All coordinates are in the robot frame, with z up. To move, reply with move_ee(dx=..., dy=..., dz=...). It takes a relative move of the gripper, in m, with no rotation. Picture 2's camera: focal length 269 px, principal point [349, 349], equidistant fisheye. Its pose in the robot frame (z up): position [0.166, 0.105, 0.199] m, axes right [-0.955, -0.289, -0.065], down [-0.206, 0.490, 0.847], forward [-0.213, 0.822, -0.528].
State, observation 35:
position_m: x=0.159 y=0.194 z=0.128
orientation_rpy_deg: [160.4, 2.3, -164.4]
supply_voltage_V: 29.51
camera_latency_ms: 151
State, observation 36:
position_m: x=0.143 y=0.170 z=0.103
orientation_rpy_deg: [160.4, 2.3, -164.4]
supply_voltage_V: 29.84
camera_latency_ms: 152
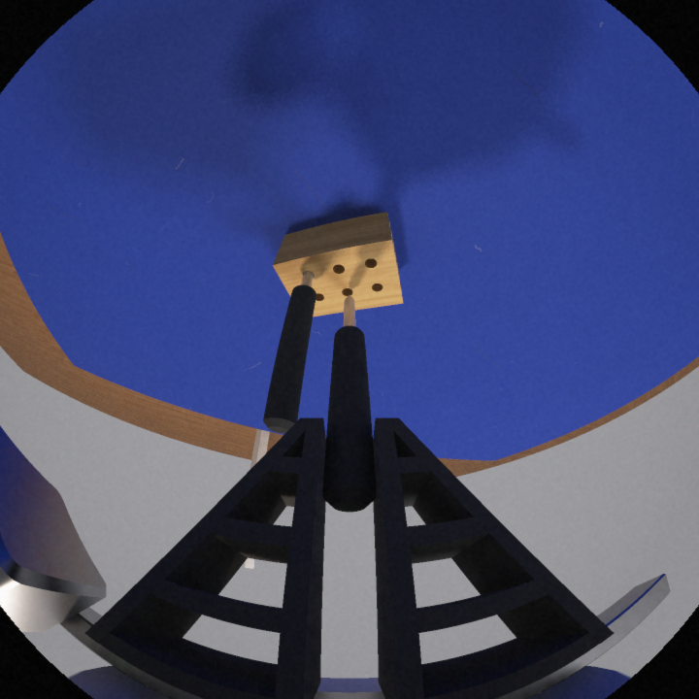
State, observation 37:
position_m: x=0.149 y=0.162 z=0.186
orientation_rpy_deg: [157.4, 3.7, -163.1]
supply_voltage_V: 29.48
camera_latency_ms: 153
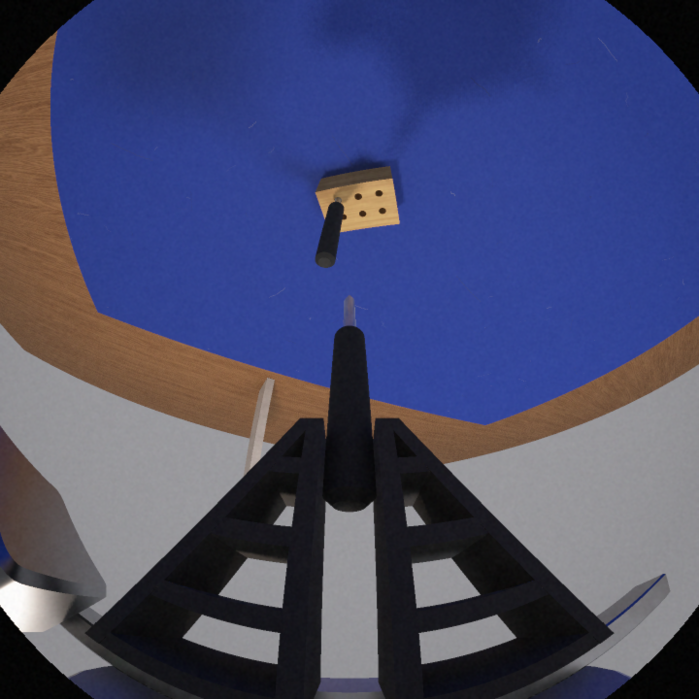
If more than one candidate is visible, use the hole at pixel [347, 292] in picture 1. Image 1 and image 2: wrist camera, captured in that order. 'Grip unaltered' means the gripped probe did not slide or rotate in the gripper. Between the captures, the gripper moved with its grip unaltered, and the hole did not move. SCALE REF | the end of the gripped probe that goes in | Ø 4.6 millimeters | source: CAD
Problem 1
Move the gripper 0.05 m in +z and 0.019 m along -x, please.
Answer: move_ee(dx=-0.019, dy=0.000, dz=0.050)
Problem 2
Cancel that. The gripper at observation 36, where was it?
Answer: x=0.143 y=0.170 z=0.103
